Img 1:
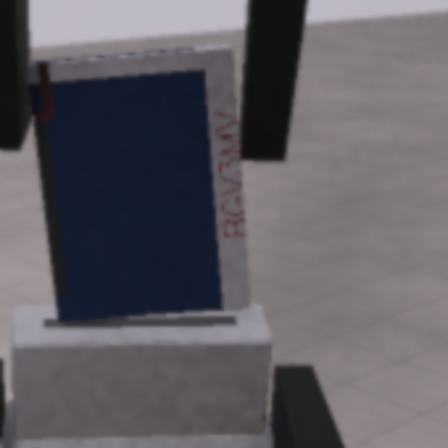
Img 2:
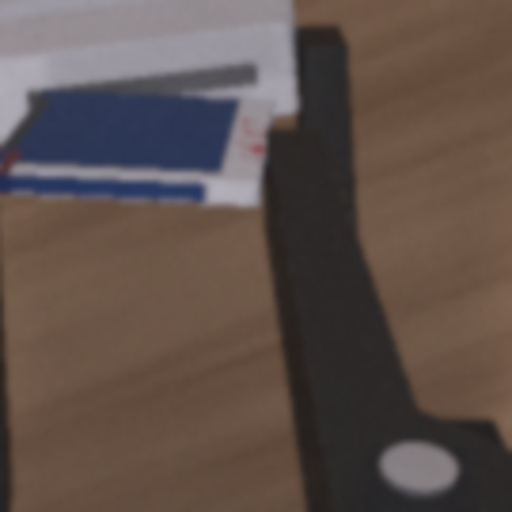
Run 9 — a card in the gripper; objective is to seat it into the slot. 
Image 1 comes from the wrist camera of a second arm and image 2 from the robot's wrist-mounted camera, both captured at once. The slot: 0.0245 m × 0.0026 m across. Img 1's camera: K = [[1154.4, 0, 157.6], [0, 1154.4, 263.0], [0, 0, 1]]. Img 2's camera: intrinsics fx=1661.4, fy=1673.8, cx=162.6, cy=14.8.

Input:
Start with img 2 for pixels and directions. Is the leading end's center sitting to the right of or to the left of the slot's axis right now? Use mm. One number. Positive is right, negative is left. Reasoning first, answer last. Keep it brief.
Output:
Leading end at (158, 103), slot at (142, 87)
Gap along the axis ≈ 2.0 mm
Pushed straight in, it lands at (158, 97)
Its miss has a component of 15.6 px right
Scale that way ≈ 9.5 px/mm
Offset = 15.6 / 9.5 = 1.6 mm
=> 1.6
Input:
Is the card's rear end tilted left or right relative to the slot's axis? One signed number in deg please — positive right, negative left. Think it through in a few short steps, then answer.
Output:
Leading end at (158, 103)
30 mm back along its center line: (121, 181)
If it were straight, that would be at (166, 227)
The difference has a component of 42.3 px left
At about 11.52 px/mm, that's 42.3 / 11.52 = 3.7 mm
Its rear end leans asin(3.7 / 30) = 7° that way, so its leading end points right
=> -7
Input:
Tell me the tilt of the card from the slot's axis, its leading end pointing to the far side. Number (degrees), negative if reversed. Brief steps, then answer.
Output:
Leading end at (158, 103)
30 mm back along its center line: (121, 181)
If it were straight, that would be at (166, 227)
The difference has a component of 45.3 px to the near side
At about 10.64 px/mm, that's 45.3 / 10.64 = 4.3 mm
Its rear end leans asin(4.3 / 30) = 8° that way, so its leading end points to the far side
=> 8
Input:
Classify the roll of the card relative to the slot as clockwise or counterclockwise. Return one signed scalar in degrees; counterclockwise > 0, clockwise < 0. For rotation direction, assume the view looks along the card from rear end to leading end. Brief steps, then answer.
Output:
Across its leading end, its midline runs from (45, 99) to (274, 108)
Matched to the slot, that would run from (46, 114) to (273, 93)
So it's rolled about 8° clockwise
=> -8
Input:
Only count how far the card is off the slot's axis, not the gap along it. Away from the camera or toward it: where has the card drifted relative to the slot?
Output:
Away from it
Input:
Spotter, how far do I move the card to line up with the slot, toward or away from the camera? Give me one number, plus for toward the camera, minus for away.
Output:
+1.1 mm
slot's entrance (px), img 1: (140, 322)
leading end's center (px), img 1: (154, 312)
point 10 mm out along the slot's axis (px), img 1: (143, 250)
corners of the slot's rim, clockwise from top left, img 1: (43, 318), (235, 316), (238, 325), (43, 328)
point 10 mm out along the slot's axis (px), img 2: (143, 123)
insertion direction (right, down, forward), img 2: [-0.02, -0.31, 0.95]
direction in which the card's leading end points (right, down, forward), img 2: [0.10, -0.17, 0.98]
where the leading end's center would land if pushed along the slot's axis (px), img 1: (153, 326)
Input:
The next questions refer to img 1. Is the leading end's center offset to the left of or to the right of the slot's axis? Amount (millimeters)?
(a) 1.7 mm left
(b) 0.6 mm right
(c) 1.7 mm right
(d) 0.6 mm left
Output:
c
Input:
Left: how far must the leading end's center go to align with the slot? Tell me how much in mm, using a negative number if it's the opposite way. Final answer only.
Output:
1.7
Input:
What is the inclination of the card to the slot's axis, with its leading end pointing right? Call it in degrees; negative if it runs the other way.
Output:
7
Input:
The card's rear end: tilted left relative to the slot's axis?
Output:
yes
